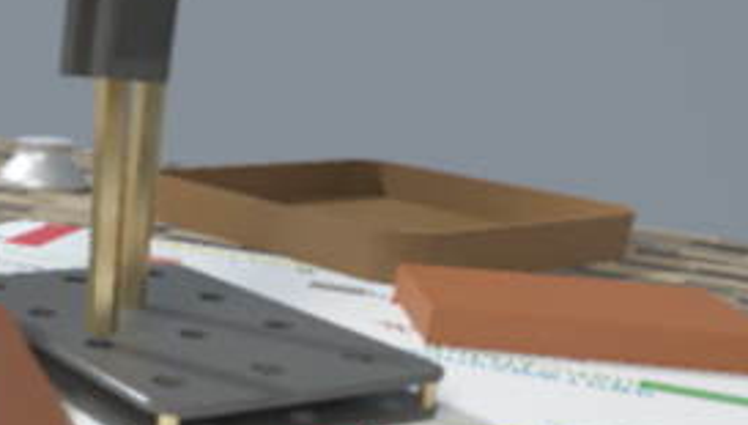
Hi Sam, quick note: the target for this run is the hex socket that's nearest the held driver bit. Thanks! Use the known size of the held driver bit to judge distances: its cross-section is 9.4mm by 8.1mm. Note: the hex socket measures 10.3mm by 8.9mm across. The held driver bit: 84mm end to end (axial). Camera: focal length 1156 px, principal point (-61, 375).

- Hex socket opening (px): (100, 344)
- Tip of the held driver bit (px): (100, 332)
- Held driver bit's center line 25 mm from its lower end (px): (105, 249)
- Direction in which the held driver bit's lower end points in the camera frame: [0.00, 0.92, 0.40]
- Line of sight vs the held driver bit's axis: 69°
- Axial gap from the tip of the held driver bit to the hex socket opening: 0.32 cm
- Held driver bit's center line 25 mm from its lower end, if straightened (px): (108, 247)
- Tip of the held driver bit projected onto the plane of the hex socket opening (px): (99, 342)
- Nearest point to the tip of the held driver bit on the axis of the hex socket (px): (101, 333)
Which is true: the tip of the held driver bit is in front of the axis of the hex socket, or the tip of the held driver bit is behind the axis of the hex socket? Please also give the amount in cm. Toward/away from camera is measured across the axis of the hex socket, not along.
Hard to tell from this view: probably between 0.60 cm in front and 0.60 cm behind. I'd look again from closer, or from another side.
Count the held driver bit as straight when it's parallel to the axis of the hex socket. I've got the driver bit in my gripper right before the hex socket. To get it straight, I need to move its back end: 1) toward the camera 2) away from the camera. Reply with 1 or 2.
2
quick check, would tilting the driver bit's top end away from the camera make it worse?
no
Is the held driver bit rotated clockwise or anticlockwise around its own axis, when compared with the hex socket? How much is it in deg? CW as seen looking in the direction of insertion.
Unclear from this view: somewhere between 32° clockwise and 7° anticlockwise. A closer look or another angle would help.
